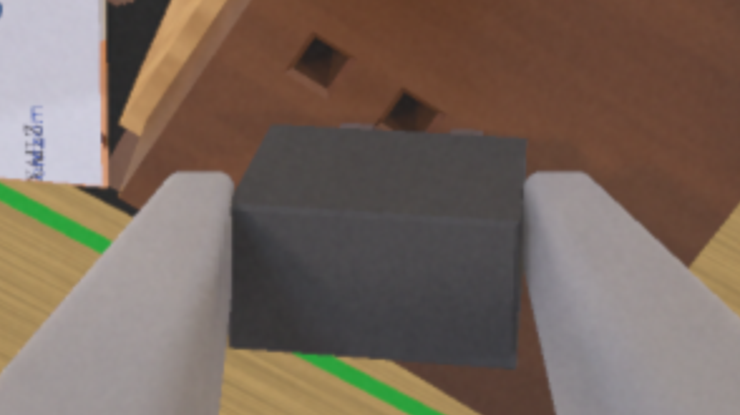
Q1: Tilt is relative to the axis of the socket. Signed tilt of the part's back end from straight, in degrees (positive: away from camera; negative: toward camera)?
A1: -7°

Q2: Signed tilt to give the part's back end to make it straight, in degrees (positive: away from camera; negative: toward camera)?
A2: +7°

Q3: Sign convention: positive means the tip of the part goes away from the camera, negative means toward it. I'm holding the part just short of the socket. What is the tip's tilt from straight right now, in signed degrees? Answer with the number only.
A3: 7

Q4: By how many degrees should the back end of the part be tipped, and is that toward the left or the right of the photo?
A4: 5°, toward the right.

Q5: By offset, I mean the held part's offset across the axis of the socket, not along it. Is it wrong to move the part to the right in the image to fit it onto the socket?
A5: Yes

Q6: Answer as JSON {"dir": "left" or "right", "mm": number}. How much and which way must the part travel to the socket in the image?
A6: {"dir": "left", "mm": 3.6}

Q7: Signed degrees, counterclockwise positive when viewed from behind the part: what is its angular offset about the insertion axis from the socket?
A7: +33

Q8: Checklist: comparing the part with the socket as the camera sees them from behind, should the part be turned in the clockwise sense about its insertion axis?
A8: Yes

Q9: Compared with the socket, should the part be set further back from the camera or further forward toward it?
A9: Further forward
